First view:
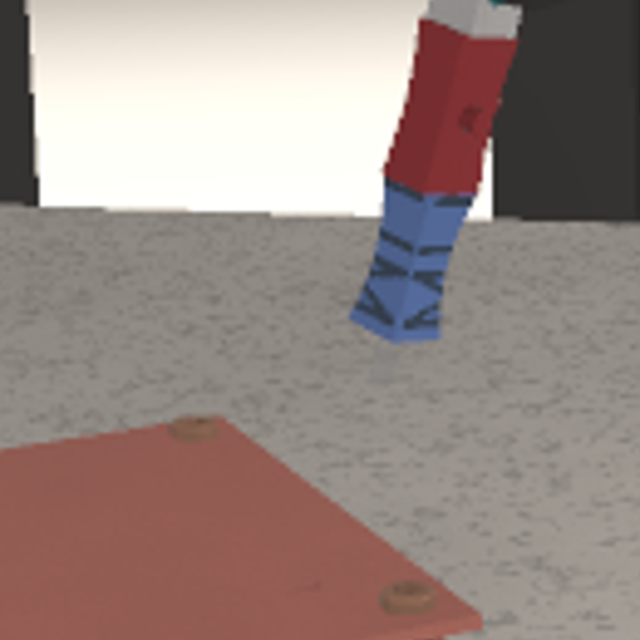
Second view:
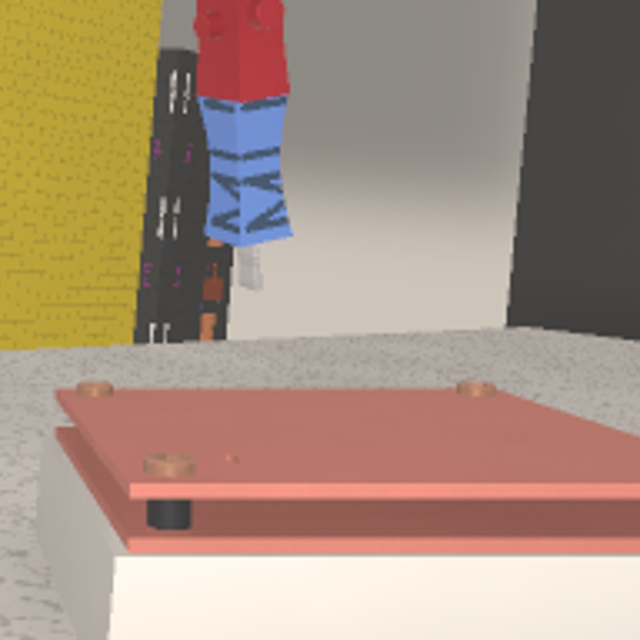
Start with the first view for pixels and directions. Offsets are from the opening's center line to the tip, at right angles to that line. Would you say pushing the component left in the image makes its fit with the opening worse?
No
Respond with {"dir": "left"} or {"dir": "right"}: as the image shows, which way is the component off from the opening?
{"dir": "right"}
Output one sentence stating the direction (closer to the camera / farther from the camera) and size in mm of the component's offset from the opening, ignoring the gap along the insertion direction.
The component is 3.2 mm farther from the camera.
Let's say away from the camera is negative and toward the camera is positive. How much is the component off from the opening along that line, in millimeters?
-3.2 mm
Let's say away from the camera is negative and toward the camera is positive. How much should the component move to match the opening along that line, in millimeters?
+3.2 mm
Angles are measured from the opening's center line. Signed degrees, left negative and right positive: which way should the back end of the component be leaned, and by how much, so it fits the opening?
-14°
